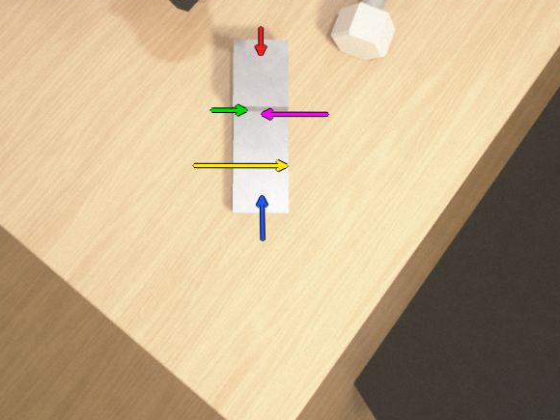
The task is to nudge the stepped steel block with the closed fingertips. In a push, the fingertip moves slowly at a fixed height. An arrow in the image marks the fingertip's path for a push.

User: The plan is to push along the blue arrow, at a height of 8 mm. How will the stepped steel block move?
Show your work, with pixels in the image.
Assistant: The push goes from (262, 239) to (262, 197).
In the image, it goes mostly up.
The center of mass is at (260, 112).
The push's line passes through the center of mass.
Pushing up, through the center of mass, slides it with almost no turn.
Answer: It slides along with almost no turn.
